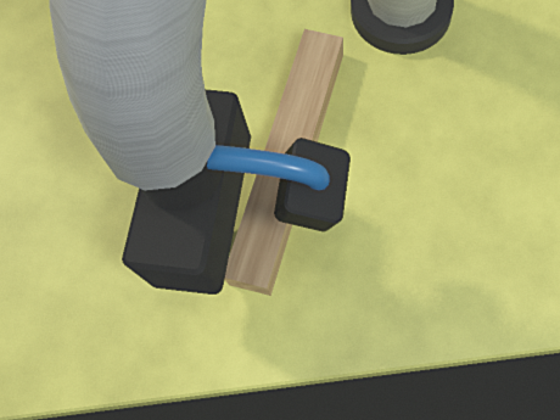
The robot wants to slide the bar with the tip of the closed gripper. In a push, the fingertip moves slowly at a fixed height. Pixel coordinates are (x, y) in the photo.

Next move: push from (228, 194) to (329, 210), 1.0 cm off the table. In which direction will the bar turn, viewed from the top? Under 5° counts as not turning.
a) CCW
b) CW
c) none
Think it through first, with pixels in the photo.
In the photo, it goes mostly right.
The center of mass is at (288, 155).
The push's line passes below the center of mass.
Pushing right, below the center of mass, turns it counterclockwise.
Answer: a
